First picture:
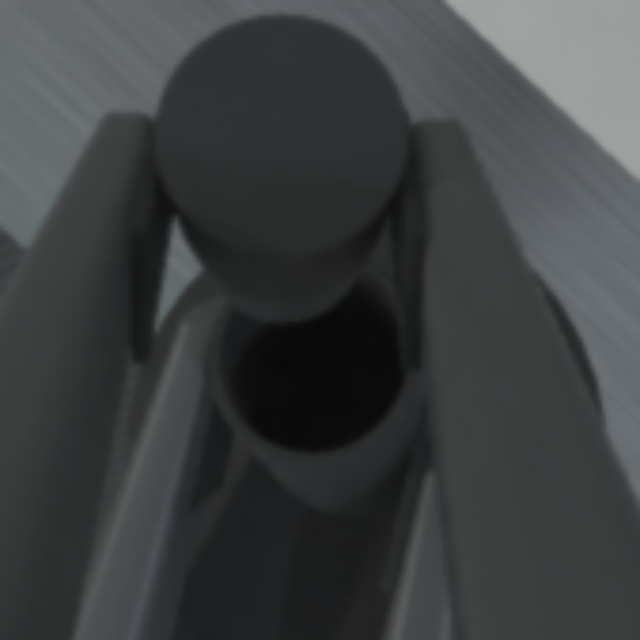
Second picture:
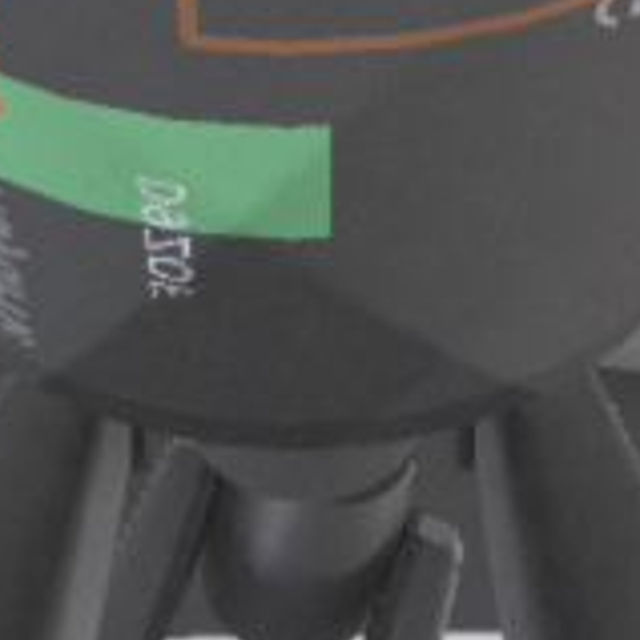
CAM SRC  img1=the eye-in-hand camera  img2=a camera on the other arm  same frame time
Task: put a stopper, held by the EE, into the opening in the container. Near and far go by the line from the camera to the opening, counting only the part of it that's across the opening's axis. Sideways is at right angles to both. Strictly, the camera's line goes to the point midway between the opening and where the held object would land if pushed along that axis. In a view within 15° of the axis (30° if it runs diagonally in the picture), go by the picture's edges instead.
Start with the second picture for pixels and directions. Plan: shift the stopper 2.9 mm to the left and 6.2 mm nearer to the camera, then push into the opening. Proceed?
No. Swing the stopper's rear end 9° to the right, pivoting on its tip. Then make that move, and slide it straight in.
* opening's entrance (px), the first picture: (313, 352)
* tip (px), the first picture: (282, 239)
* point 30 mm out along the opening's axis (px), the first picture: (264, 268)
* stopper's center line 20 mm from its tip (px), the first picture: (281, 173)
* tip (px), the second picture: (337, 428)
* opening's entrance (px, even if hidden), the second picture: (306, 387)
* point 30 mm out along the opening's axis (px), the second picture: (309, 551)
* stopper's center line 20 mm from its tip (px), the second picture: (306, 522)
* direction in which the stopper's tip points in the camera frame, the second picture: [0.16, -0.71, -0.68]
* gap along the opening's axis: 16.9 mm
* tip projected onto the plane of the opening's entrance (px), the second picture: (337, 329)
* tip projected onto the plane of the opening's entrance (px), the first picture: (308, 288)

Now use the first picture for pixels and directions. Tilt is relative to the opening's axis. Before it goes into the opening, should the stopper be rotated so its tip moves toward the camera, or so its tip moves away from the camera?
It should be rotated so its tip moves toward the camera.
